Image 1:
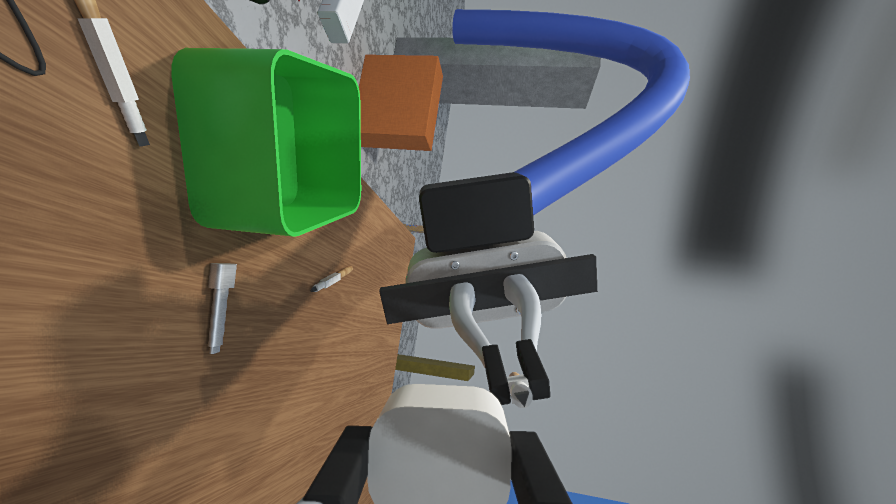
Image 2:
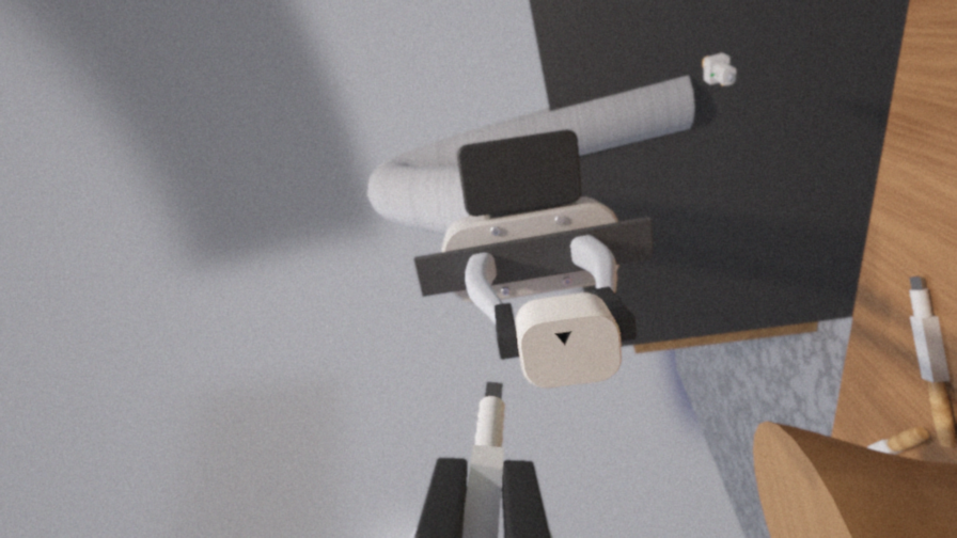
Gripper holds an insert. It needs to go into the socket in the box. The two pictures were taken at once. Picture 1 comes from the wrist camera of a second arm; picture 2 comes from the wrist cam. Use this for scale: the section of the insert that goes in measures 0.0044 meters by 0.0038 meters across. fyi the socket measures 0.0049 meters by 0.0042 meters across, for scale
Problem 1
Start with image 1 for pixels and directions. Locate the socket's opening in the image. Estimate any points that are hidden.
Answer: [449, 409]
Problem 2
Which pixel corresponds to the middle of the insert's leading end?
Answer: [522, 398]
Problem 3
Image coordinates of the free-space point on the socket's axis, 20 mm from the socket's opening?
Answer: [451, 384]
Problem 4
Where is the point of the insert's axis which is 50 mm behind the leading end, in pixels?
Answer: [517, 384]
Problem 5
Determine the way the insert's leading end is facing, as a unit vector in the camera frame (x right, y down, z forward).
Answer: [-0.13, -0.25, -0.96]
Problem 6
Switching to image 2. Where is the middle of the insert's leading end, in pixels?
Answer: [494, 385]
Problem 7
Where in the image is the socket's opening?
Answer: [563, 336]
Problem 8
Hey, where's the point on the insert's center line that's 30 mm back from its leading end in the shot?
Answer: [483, 496]
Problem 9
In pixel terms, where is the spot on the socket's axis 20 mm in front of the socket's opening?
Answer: [575, 373]
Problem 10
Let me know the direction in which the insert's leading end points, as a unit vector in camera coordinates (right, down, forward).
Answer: [0.11, -0.53, 0.84]
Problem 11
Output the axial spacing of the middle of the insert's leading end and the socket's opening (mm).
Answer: 17.3 mm
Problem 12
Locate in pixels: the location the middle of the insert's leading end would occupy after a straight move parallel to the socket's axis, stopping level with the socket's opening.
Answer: [495, 352]
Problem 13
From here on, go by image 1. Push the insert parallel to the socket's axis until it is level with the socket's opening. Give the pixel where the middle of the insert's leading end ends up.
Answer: [533, 423]
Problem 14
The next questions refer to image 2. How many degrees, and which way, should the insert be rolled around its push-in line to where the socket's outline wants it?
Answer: 13° counterclockwise.
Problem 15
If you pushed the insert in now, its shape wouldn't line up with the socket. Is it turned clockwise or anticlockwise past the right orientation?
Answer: It's turned clockwise past it.
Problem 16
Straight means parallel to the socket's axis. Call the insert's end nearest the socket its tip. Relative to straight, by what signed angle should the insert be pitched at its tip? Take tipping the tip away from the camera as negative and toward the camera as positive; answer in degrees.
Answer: -13°
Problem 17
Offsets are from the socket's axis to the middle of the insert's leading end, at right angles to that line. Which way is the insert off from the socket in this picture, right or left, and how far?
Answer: Left, 21.1 mm
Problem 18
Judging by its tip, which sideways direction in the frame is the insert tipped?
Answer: Right
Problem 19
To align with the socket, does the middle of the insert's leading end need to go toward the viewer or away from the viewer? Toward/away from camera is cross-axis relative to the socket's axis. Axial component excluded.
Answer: toward
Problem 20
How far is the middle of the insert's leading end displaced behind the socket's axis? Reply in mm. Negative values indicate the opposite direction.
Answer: 2.6
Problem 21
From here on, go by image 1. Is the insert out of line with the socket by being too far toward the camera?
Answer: No
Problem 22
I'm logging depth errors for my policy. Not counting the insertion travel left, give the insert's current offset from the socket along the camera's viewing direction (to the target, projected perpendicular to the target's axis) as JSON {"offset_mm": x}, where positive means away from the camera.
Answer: {"offset_mm": 6.3}
